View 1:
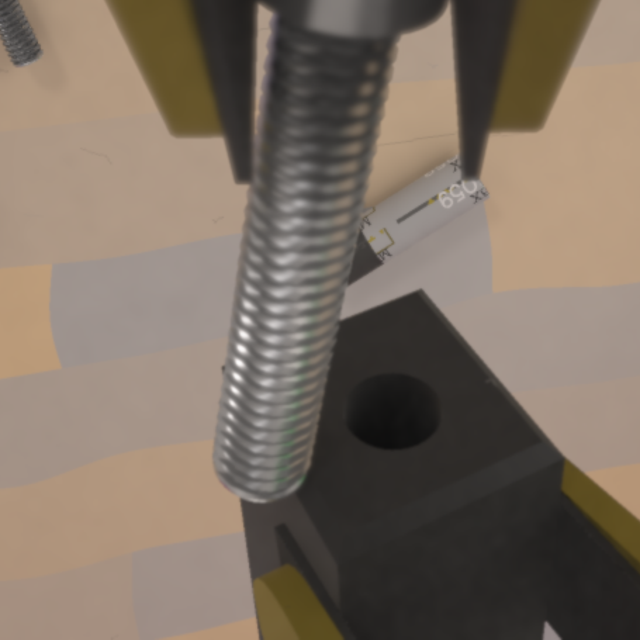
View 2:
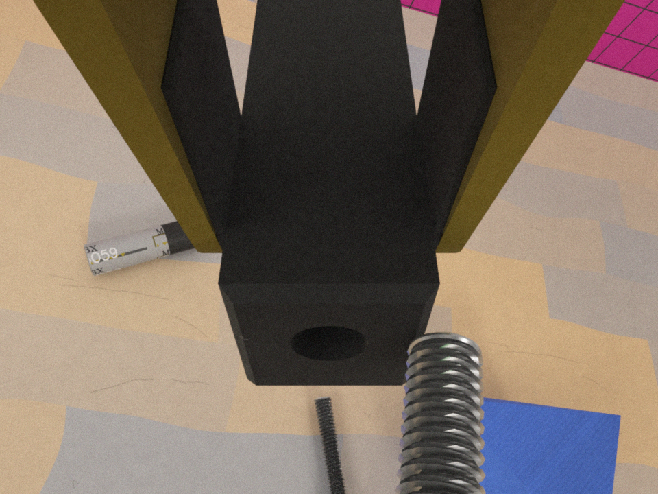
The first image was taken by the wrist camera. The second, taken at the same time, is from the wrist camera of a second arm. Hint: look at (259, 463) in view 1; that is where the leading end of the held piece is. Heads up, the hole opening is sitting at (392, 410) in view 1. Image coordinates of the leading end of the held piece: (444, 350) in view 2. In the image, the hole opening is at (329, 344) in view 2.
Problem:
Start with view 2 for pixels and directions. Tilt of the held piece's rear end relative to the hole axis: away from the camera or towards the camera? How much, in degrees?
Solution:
towards, 6.1°
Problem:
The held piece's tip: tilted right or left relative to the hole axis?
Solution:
right
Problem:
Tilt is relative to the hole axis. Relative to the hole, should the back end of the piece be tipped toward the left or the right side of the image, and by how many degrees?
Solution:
Toward the right side, 8.9 degrees
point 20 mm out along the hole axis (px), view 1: (390, 230)
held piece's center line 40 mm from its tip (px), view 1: (333, 39)
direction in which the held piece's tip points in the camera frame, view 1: [-0.15, 0.81, 0.57]
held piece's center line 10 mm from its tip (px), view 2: (441, 441)
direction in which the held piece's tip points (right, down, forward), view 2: [0.17, -0.75, 0.65]
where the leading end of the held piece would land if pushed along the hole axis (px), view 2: (443, 343)
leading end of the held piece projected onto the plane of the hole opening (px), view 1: (260, 470)
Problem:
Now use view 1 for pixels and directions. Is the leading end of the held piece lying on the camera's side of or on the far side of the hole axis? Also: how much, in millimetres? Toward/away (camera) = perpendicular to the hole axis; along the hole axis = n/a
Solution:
camera's side, 5.2 mm
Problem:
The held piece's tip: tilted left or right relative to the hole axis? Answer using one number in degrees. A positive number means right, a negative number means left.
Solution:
-10.8
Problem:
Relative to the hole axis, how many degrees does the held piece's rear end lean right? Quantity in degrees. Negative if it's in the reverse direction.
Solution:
10.8
